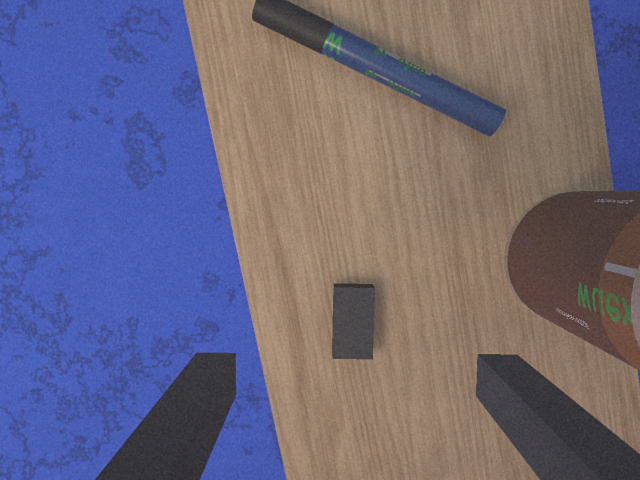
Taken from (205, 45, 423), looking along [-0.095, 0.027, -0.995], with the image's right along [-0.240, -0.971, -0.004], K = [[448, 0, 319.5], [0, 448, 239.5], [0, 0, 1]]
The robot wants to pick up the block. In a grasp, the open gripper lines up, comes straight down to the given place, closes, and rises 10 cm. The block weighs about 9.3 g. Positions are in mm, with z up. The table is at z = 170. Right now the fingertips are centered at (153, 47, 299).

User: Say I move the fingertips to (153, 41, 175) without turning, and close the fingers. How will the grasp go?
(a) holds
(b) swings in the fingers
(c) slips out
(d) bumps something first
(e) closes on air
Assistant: a

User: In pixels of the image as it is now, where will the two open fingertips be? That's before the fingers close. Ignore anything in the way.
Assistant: (290, 283) and (411, 284)

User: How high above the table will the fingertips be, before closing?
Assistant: 5 mm
